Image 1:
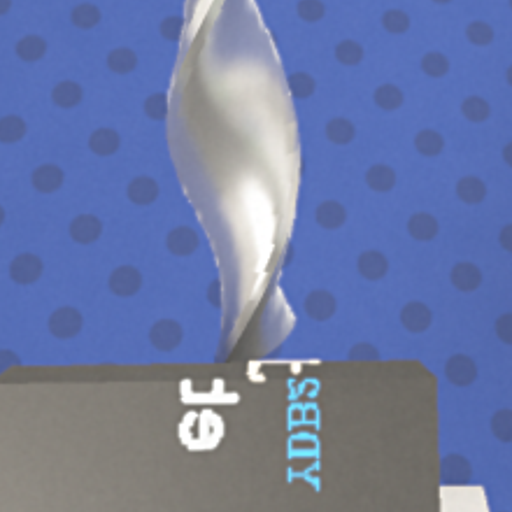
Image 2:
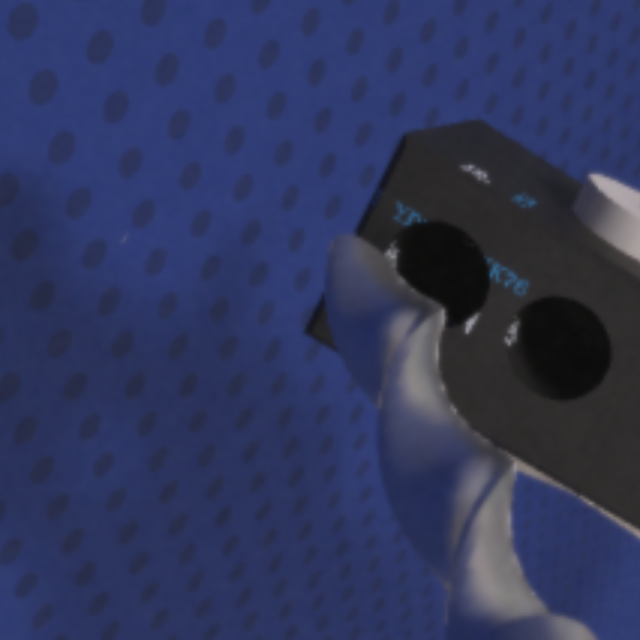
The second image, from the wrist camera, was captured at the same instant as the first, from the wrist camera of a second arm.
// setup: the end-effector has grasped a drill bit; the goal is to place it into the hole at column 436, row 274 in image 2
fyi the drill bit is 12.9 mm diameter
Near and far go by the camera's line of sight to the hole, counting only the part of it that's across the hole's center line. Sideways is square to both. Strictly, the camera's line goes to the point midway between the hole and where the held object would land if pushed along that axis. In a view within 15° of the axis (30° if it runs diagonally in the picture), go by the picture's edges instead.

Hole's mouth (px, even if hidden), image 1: [282, 375]
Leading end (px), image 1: [255, 340]
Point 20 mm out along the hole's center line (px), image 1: [283, 176]
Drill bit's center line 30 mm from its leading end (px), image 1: [225, 65]
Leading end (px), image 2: [370, 275]
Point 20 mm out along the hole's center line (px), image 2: [383, 301]
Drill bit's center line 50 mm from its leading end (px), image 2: [463, 509]
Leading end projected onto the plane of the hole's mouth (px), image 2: [380, 270]
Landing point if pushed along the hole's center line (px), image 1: [254, 376]
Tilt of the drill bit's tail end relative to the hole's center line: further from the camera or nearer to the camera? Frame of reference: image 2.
Nearer
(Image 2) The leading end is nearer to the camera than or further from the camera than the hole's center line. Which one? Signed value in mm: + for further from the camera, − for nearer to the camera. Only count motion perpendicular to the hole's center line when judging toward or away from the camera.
6
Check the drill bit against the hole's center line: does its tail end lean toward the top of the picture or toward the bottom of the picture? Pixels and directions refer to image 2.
Down
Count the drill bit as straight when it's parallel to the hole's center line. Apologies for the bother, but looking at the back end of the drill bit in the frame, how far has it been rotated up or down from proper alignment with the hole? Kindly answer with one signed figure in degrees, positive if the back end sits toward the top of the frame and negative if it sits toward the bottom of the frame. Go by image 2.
-28°
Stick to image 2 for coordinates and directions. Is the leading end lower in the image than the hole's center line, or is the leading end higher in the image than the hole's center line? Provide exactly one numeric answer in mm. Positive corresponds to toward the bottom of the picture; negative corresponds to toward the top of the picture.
-3
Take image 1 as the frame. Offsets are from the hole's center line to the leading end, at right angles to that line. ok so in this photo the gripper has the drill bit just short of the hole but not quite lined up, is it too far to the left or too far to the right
too far to the left
